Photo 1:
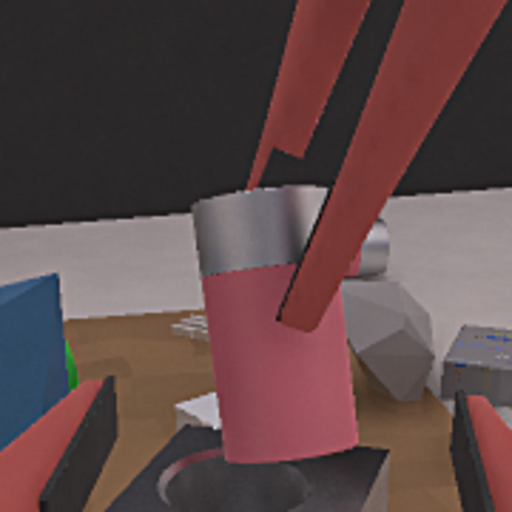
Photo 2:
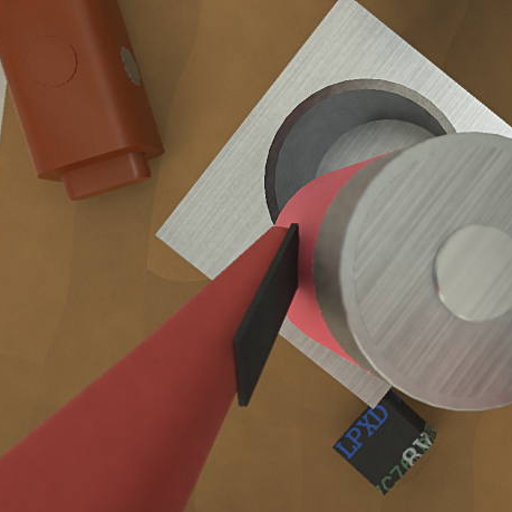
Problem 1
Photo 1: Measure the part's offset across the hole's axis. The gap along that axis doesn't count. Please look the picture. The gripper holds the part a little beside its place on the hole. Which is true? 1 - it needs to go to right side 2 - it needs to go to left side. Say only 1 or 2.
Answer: 2

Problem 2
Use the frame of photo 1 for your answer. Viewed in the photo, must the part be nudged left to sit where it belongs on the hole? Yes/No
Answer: Yes

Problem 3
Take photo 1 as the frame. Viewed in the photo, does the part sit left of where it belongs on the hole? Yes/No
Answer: No

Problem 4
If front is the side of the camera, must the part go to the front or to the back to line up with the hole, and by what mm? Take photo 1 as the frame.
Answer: To the front, 4.4 mm.

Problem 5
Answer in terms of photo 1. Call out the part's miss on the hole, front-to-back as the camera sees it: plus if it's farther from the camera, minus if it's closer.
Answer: +4.4 mm

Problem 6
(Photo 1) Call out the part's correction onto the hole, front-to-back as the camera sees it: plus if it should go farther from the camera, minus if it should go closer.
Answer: -4.4 mm

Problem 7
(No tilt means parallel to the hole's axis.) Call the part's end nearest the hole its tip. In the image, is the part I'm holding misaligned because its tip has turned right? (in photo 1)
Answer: Yes

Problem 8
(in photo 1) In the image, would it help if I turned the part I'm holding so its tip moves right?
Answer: No

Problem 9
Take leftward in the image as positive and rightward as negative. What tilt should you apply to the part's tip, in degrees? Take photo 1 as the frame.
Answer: 6.1°

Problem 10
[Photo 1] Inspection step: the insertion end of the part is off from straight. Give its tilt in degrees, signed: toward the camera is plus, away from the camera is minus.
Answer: 19.4°

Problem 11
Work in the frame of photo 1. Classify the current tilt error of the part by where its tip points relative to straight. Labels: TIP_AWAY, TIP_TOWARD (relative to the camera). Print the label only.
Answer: TIP_TOWARD
